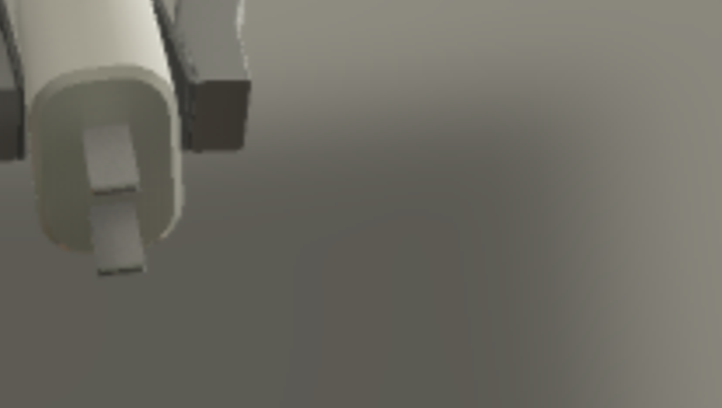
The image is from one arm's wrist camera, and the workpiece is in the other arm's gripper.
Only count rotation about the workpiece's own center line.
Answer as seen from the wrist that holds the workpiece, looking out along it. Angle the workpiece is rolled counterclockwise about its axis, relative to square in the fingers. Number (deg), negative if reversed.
-7
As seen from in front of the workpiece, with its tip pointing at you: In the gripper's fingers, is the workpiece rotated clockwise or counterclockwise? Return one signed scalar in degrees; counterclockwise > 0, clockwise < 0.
7
